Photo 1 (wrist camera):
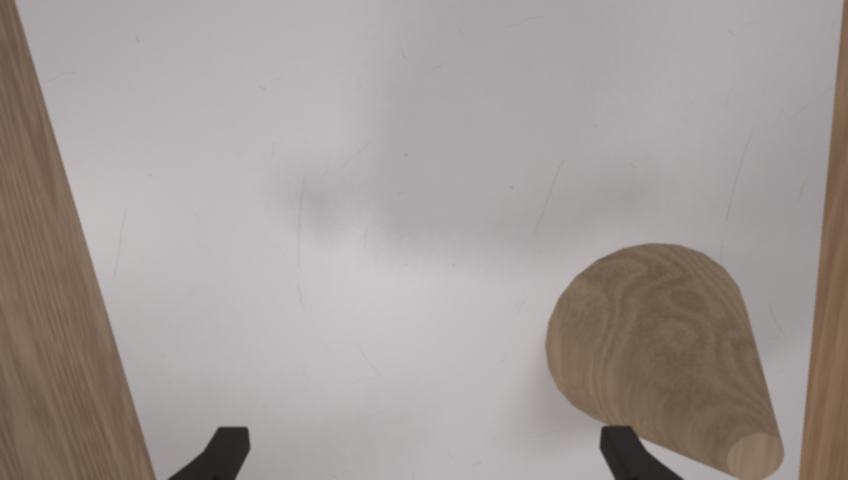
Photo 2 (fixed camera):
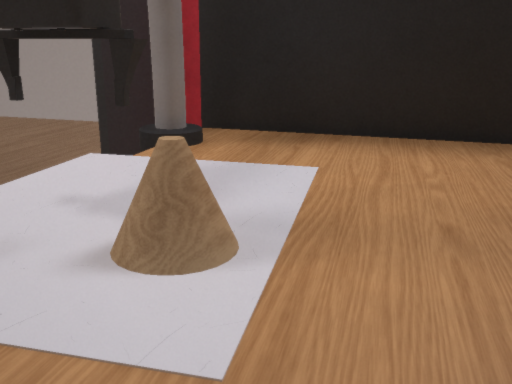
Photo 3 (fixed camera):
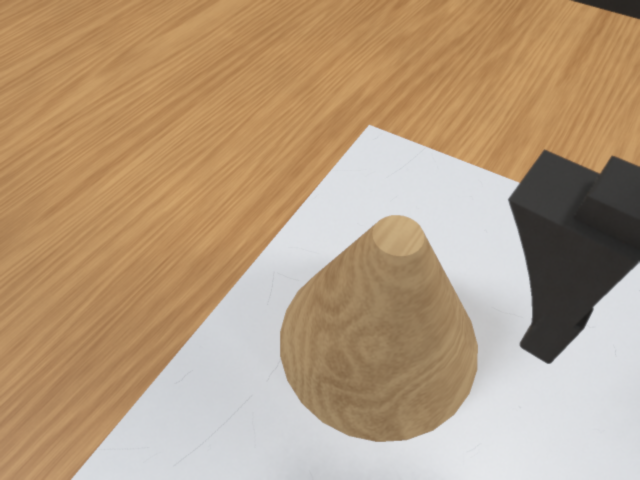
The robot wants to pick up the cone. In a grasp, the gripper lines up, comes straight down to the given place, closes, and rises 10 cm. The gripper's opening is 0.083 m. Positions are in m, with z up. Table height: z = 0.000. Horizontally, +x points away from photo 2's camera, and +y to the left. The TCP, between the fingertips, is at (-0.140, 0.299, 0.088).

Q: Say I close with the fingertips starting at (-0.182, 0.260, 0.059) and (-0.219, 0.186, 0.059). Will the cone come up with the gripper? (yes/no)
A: no
